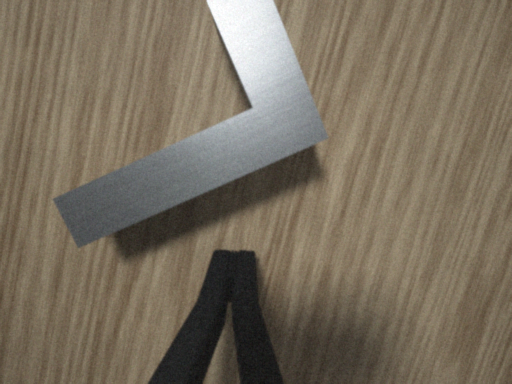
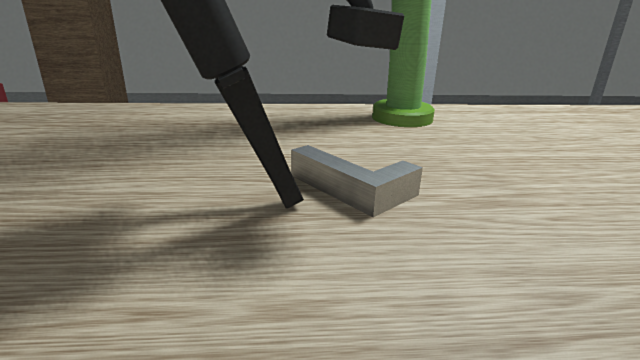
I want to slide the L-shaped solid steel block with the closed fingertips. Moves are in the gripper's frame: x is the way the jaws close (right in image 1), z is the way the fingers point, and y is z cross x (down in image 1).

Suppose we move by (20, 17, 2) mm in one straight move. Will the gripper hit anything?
Yes

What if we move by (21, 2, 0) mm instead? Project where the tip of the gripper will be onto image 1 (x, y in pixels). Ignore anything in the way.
(278, 267)
